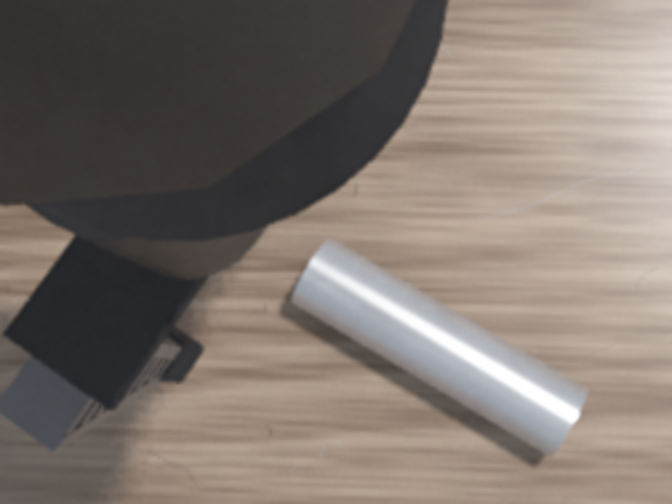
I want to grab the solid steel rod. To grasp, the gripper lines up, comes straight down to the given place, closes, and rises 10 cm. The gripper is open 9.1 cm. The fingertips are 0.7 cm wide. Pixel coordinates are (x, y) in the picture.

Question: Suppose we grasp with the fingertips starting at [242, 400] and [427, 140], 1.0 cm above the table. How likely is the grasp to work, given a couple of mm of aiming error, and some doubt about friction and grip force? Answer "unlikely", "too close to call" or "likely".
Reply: likely
